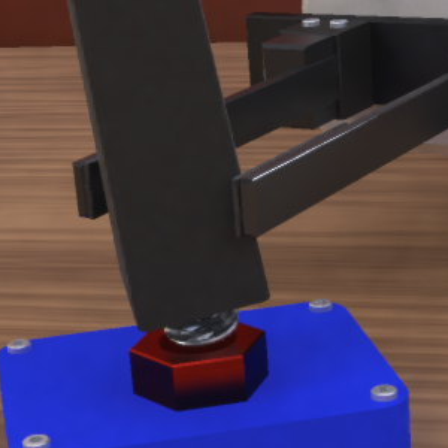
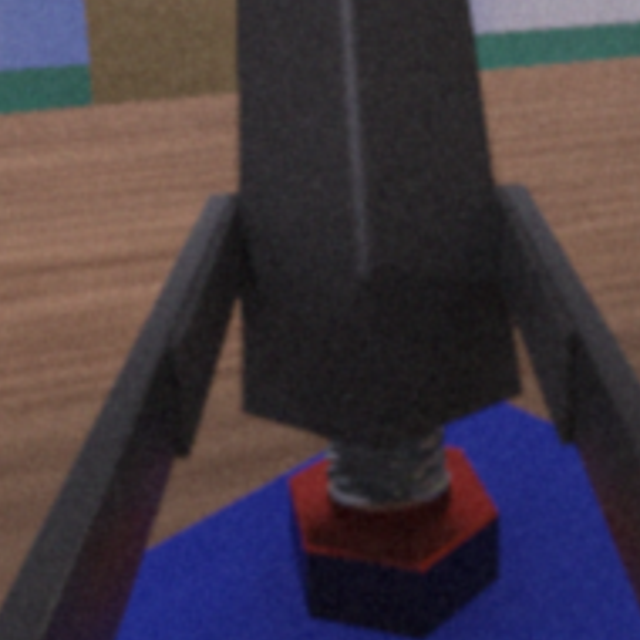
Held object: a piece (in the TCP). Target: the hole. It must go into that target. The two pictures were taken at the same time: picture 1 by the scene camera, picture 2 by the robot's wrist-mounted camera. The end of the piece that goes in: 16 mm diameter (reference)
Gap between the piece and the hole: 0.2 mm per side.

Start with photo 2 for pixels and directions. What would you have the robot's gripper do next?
Swing the piece's top 3° right and 14° closer to the camera, pivoting on its bottom. Shift the piece 1.8 mm farther from the camera. Then guide it straight in.
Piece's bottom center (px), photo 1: (202,326)
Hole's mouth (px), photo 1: (197,339)
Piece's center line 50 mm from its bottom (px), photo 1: (155,107)
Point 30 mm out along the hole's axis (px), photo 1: (184,197)
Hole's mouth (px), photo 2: (389,492)
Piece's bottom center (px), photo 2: (388,486)
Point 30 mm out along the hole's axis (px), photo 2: (383,277)
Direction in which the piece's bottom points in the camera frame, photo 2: [0.07, 1.00, -0.03]
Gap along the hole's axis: 2.2 mm
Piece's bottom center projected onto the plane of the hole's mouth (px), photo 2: (388,501)
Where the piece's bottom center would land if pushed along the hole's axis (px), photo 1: (203,336)
